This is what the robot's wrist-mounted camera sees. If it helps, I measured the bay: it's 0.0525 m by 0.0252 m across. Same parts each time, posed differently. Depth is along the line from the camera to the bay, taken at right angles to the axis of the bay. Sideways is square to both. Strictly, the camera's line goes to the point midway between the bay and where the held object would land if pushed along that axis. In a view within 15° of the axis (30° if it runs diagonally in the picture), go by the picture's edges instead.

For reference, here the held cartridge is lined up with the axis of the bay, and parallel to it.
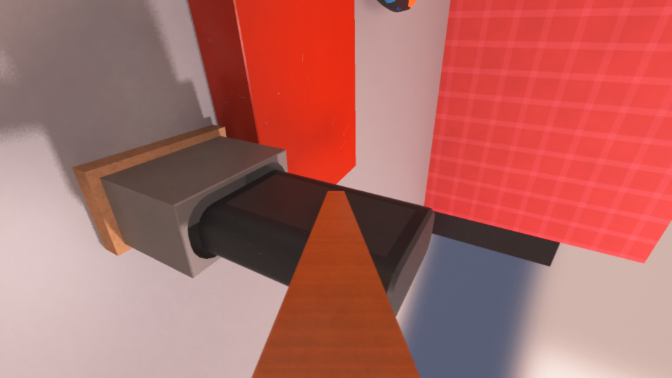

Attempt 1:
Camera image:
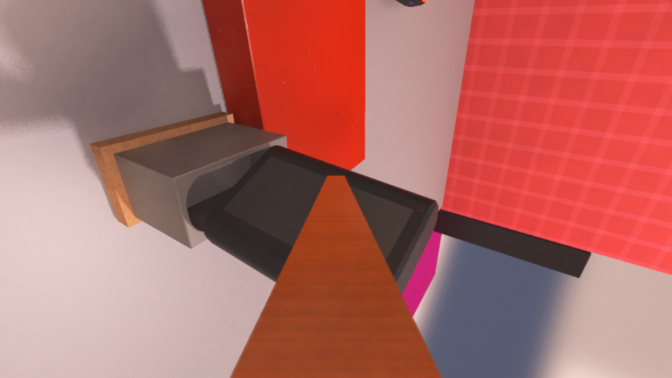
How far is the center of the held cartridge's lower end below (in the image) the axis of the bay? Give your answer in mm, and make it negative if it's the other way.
1.9

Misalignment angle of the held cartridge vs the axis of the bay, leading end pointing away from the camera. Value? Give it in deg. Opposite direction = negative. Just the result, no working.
-3.3

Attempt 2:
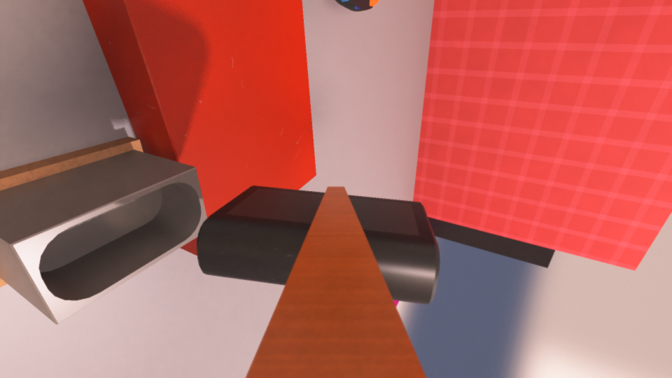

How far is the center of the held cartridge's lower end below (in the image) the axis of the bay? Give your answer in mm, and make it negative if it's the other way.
-15.7

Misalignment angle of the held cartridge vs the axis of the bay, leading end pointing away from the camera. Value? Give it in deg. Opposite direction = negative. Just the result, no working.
-15.3

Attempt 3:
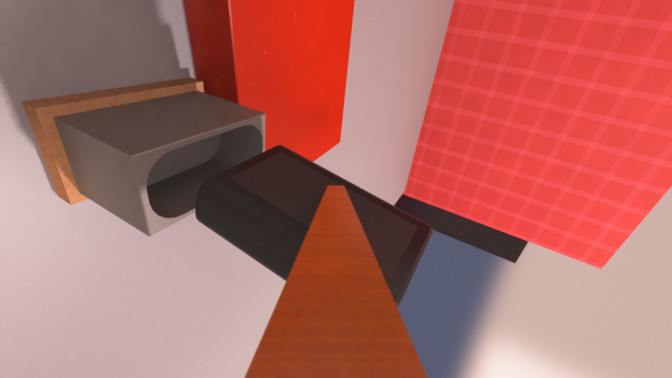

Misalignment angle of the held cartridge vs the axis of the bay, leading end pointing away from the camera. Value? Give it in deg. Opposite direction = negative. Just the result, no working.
-6.5

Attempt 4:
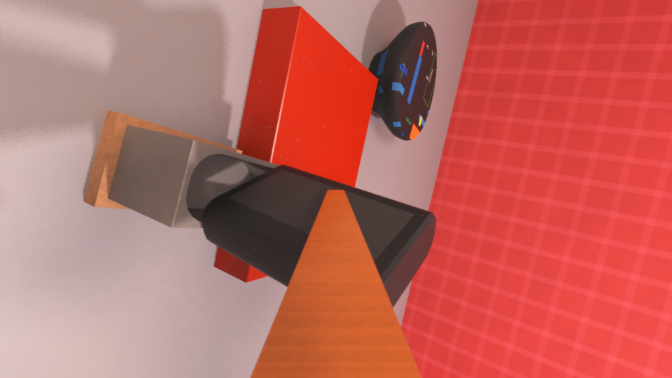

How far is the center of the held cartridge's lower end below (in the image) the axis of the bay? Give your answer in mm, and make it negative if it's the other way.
1.9

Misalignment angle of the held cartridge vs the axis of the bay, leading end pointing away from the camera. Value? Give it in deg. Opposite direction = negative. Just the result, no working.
1.2

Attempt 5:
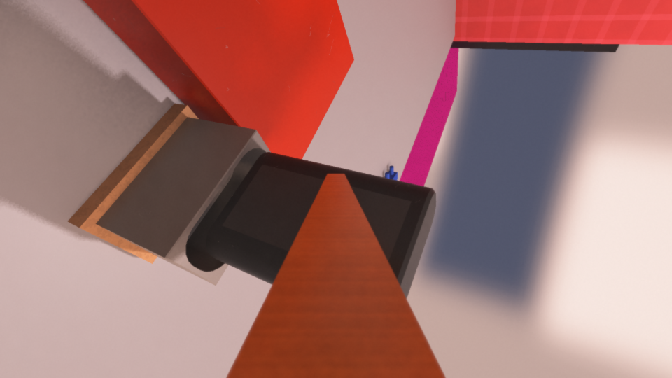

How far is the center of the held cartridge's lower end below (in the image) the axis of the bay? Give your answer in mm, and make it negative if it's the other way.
-2.6

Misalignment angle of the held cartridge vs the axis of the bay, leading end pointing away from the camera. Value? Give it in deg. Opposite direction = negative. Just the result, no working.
0.0

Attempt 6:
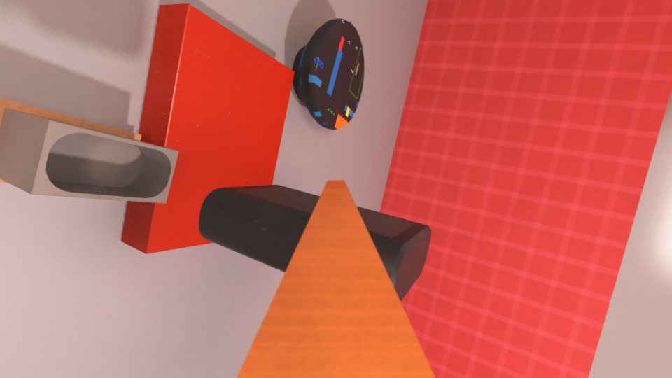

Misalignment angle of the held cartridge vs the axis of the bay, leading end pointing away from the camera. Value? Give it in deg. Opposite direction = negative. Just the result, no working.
0.0
